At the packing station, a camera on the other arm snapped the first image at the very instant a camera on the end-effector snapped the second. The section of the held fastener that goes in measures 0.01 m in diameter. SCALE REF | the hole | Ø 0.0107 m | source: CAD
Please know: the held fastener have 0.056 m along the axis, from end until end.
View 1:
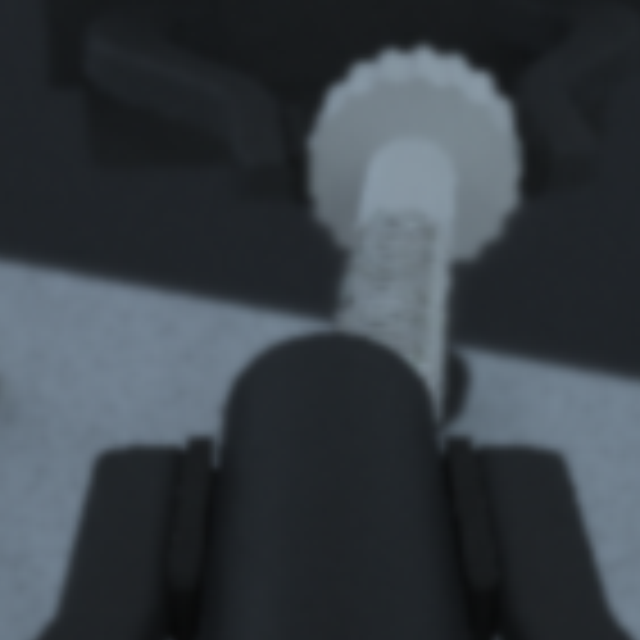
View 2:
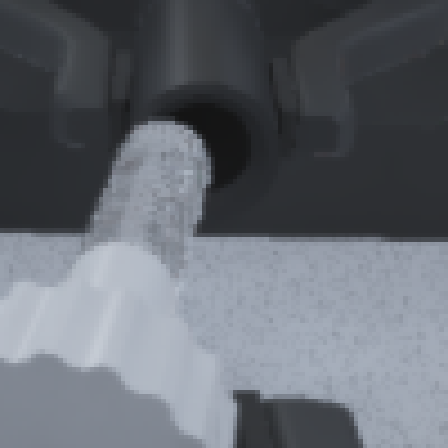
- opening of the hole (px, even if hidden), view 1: (328, 424)
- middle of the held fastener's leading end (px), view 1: (379, 405)
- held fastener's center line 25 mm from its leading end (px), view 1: (399, 264)
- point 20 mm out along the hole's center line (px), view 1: (325, 300)
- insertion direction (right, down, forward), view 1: [0.00, 0.38, -0.92]
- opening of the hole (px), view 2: (202, 154)
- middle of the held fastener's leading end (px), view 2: (164, 162)
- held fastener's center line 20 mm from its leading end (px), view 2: (135, 251)
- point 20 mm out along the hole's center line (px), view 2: (206, 241)
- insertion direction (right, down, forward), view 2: [0.09, -0.39, 0.92]
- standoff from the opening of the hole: 2.6 mm
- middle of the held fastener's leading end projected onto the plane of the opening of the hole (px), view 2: (164, 152)
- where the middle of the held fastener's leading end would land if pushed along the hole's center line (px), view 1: (380, 424)

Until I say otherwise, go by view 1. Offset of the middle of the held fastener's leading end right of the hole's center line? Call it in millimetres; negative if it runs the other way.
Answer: 4.1

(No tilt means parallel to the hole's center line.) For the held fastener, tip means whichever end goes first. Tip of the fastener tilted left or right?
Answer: Left

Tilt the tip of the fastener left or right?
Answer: Right
